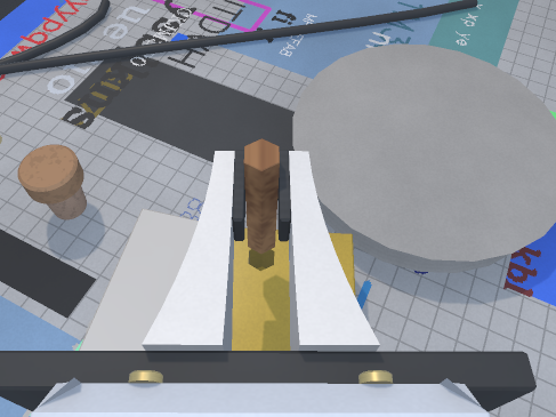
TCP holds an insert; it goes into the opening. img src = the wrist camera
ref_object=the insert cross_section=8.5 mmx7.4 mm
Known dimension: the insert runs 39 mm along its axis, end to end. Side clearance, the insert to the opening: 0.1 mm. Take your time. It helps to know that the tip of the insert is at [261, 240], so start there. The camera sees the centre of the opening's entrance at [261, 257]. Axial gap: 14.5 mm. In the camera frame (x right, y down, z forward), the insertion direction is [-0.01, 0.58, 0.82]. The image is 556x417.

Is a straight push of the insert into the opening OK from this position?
Not yet. Turn the insert 3° clockwise, as seen from its top. Shift the insert 2 mm to the far side. Then guide it straight in.

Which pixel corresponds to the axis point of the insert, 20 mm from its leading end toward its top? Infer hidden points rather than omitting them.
[261, 202]

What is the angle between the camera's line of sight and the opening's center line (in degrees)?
26°

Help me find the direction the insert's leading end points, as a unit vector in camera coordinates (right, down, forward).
[-0.01, 0.56, 0.83]

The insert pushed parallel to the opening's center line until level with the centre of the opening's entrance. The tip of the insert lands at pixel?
[261, 263]

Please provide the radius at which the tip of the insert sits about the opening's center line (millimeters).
2 mm

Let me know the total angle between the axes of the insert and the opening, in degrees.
1°
